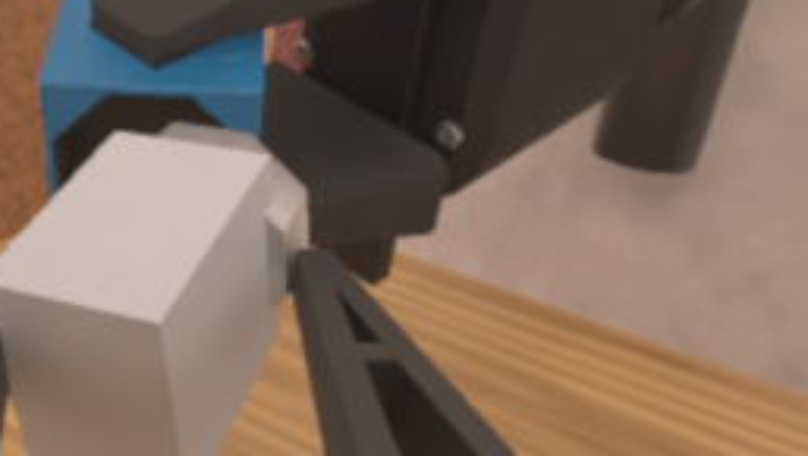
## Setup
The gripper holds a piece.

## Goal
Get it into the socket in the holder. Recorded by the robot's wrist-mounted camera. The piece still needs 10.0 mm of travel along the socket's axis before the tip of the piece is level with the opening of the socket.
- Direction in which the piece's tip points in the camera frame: [0.43, -0.64, 0.63]
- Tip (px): (221, 205)
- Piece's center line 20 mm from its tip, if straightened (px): (214, 307)
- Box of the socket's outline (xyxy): [59, 99, 241, 246]
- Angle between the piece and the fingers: 29°
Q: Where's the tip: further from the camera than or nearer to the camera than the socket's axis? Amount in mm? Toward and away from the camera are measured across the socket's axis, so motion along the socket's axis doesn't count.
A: Nearer, 4.3 mm
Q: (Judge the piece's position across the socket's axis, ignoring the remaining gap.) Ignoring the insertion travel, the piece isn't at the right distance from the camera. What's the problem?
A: It's too close to the camera.
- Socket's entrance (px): (150, 177)
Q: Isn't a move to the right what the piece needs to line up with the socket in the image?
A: No
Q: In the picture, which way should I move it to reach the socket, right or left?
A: left
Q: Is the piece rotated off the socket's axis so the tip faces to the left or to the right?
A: Right
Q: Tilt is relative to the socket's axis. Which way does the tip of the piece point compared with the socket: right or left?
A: Right
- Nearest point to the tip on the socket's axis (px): (144, 221)
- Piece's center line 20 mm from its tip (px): (158, 296)
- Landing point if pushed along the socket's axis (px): (224, 160)
